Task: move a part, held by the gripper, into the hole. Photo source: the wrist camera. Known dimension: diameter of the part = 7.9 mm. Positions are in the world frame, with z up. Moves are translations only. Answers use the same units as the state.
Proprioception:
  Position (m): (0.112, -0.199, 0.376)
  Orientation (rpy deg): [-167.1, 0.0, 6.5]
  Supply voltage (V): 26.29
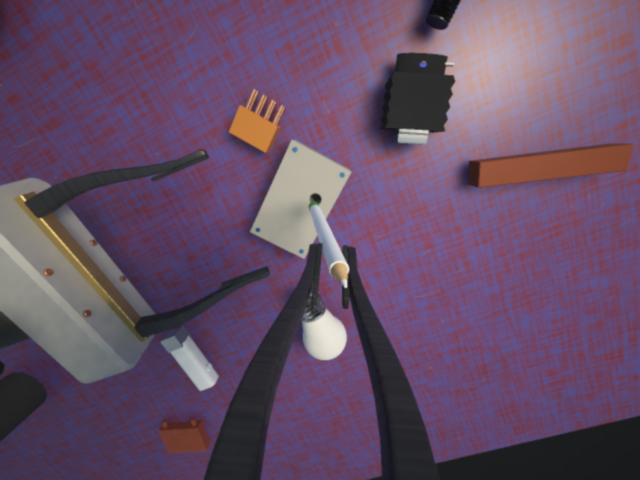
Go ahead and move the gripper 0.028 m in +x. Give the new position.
(0.140, -0.199, 0.376)
